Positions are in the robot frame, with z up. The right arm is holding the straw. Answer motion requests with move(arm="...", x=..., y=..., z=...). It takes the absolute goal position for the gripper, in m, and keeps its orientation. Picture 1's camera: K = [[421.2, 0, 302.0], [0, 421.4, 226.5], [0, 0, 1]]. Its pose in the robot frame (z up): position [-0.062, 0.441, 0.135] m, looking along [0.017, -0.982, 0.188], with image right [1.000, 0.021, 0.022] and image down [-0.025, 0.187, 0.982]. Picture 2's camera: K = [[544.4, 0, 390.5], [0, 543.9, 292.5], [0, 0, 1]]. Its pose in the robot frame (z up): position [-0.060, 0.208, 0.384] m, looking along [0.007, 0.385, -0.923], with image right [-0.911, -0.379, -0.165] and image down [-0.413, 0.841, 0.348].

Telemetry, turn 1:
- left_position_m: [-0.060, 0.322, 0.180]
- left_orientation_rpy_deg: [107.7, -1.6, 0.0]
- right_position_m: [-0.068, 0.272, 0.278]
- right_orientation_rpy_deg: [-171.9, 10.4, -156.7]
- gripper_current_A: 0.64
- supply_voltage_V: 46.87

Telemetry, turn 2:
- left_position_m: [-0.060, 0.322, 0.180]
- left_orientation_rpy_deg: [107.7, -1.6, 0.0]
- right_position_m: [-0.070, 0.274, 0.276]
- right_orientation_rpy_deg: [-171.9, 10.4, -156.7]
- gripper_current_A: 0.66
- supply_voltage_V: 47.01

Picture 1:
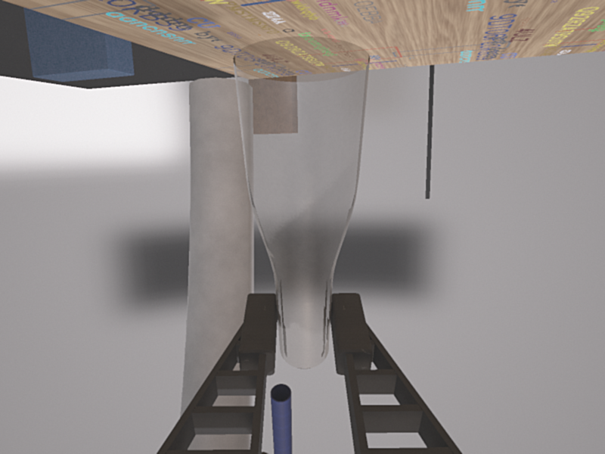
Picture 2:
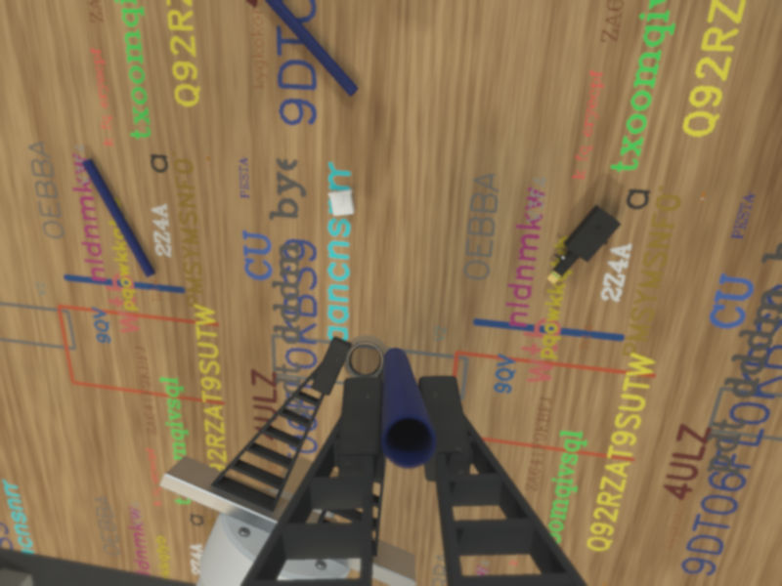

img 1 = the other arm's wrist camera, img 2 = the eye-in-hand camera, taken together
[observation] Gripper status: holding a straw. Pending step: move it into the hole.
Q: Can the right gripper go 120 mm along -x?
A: move(arm="right", x=-0.190, y=0.274, z=0.276)
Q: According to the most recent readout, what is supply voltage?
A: 47.01 V
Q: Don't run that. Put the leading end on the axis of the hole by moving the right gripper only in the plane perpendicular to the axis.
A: move(arm="right", x=-0.061, y=0.278, z=0.278)
